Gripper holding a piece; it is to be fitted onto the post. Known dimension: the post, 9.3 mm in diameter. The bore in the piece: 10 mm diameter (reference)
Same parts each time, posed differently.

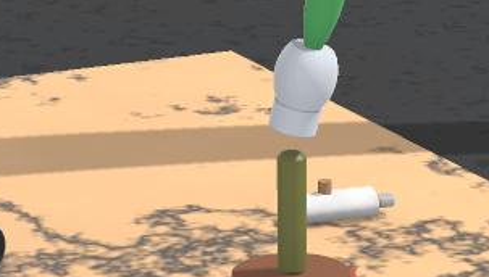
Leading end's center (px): [292, 128]
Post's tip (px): [291, 152]

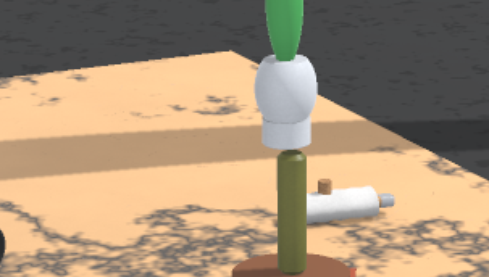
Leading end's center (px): [286, 143]
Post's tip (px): [291, 152]

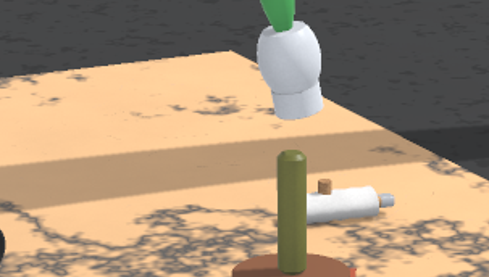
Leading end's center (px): [299, 110]
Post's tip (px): [291, 152]

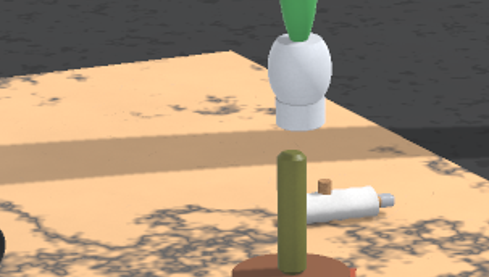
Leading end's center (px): [300, 123]
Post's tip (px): [291, 152]

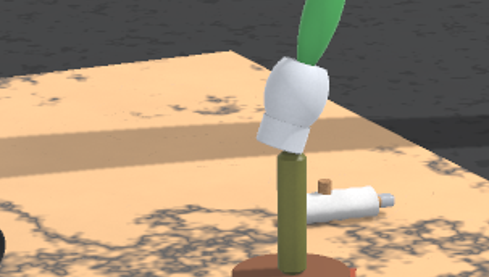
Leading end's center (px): [278, 146]
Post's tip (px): [291, 152]

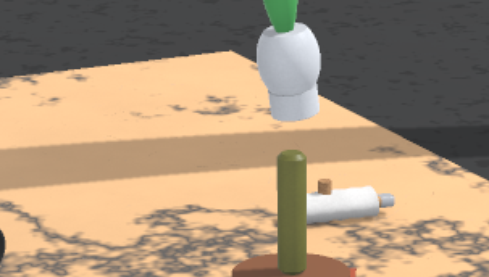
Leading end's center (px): [295, 113]
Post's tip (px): [291, 152]

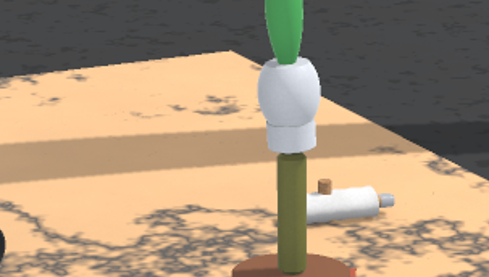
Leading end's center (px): [292, 146]
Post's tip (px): [291, 152]

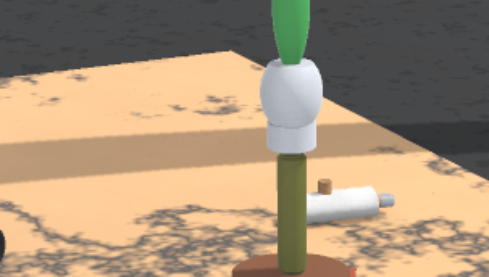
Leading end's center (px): [291, 147]
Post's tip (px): [291, 152]
